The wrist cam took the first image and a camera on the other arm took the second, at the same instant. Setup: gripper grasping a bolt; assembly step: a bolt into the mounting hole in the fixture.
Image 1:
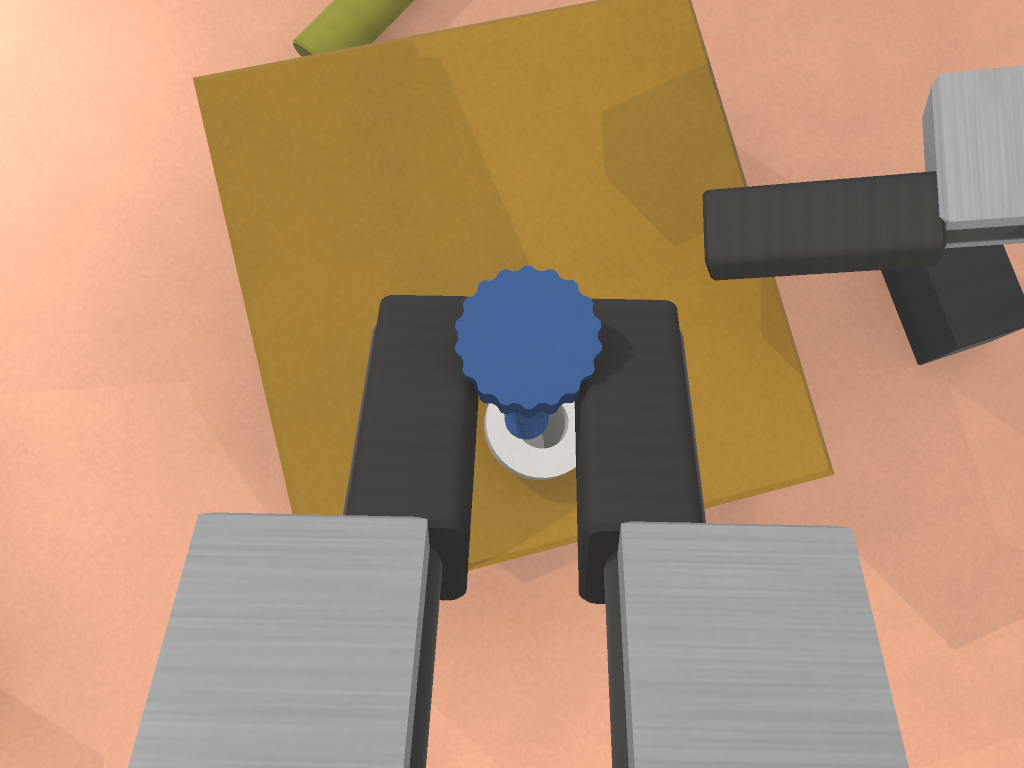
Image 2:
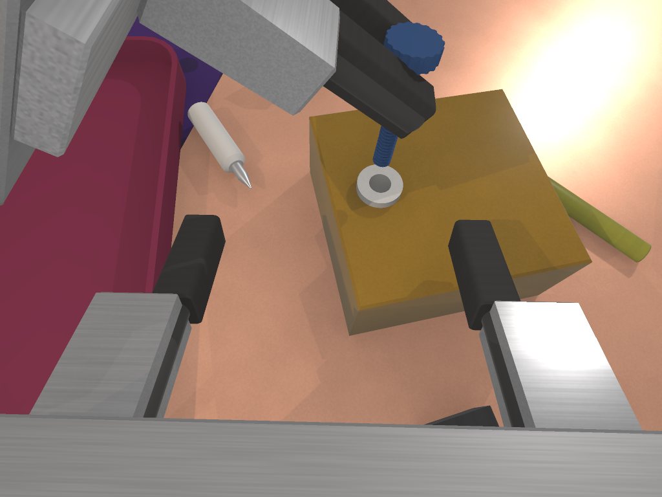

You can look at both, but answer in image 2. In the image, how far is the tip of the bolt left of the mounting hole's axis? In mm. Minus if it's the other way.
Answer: 1

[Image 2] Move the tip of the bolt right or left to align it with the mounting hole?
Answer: Right

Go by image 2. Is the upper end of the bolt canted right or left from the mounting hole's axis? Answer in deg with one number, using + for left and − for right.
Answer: -1

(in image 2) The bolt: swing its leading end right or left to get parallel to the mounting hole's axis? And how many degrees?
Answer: Right, 1 degree

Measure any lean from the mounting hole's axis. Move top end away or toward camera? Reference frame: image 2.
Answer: toward

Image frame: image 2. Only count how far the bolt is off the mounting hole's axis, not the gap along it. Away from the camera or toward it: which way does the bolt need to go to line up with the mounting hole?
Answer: toward
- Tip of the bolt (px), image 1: x=526, y=418
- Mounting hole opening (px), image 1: x=542, y=421
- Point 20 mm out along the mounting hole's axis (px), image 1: x=563, y=398
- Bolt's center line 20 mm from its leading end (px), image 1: x=527, y=385
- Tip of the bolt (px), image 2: x=381, y=160
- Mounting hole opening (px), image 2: x=380, y=183
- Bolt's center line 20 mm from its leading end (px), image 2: x=395, y=112
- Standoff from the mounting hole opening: 8 mm
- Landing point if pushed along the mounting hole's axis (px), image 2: x=377, y=175
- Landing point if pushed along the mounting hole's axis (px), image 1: x=519, y=427

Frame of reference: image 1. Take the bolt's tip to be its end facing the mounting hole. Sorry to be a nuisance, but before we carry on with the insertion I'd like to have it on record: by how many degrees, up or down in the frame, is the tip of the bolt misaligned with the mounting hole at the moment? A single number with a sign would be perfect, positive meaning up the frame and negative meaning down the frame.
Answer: -3°

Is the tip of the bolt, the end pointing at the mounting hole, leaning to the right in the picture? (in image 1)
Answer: Yes

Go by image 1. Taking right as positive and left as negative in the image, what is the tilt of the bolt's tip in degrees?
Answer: 6°
